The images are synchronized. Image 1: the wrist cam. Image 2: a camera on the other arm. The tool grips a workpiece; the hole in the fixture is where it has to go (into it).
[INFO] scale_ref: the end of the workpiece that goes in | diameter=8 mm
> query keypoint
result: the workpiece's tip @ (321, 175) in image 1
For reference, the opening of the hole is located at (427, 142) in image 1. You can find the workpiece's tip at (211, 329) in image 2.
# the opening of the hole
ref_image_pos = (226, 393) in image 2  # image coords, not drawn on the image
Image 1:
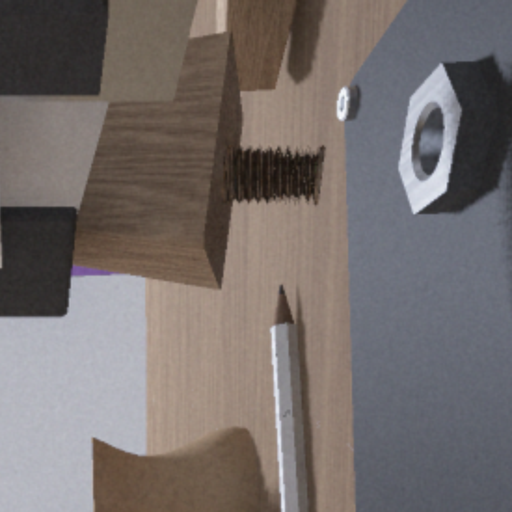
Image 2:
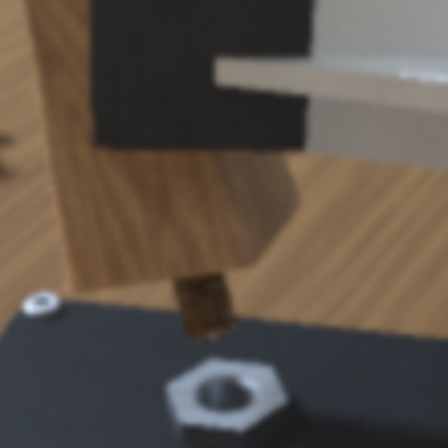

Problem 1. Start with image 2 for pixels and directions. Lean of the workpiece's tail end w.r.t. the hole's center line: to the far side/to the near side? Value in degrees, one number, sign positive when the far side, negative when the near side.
+13
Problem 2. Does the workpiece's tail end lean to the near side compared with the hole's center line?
No
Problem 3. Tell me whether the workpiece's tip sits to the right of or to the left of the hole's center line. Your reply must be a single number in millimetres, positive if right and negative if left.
-1.5
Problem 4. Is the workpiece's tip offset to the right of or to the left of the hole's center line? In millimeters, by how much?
Left, 1.5 mm
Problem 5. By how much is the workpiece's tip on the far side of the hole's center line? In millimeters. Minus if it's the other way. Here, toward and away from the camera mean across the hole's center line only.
-3.6
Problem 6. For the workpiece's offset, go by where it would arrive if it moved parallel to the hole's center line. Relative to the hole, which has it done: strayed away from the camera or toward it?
toward
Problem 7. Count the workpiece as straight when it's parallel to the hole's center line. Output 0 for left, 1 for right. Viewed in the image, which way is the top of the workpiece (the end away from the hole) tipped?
0
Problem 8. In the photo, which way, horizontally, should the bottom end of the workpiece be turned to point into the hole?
Left
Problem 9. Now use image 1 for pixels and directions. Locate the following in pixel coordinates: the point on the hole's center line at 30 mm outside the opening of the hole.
(201, 152)
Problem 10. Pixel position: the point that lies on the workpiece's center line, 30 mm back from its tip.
(107, 173)
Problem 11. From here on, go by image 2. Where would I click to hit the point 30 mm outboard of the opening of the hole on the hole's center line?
(215, 216)
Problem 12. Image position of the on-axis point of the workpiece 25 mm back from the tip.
(166, 163)
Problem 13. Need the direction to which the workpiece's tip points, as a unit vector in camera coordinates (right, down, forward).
[0.22, 0.89, 0.40]
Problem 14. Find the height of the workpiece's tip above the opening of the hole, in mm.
13.8 mm
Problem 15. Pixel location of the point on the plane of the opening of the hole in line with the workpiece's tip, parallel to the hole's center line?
(217, 407)
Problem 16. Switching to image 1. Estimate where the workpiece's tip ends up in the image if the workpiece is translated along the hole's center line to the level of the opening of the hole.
(427, 171)
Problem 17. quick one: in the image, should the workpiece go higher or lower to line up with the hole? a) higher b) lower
a
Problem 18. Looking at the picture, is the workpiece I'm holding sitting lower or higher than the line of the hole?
lower
